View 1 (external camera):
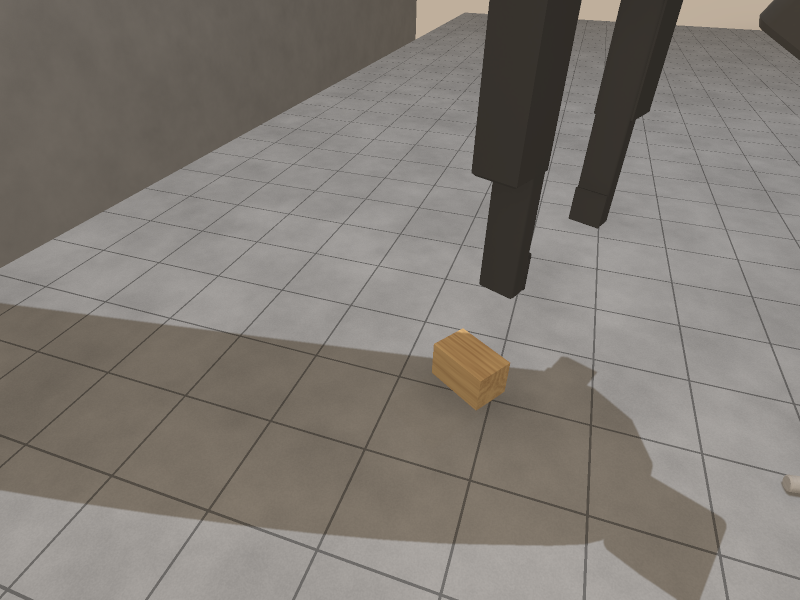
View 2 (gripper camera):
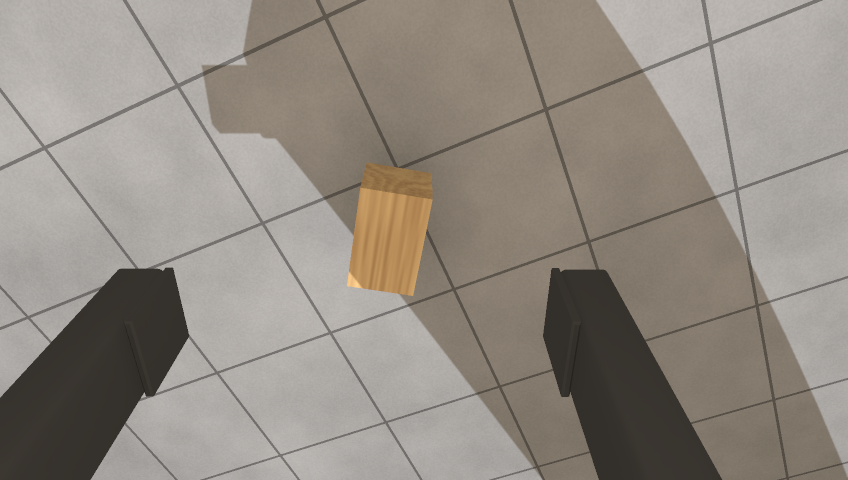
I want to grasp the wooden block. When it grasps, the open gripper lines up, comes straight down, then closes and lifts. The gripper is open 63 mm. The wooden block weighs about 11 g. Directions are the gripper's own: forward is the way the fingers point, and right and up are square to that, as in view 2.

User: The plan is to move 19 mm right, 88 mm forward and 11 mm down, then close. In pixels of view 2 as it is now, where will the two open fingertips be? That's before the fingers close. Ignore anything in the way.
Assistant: (351, 174) and (548, 174)

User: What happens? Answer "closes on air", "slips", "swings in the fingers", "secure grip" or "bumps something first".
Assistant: slips

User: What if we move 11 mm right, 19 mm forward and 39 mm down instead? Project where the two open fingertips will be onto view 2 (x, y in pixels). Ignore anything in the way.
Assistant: (294, 396) and (562, 396)

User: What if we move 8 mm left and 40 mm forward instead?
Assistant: (211, 205) and (479, 206)

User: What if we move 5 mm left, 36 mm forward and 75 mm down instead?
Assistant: (263, 447) and (480, 447)
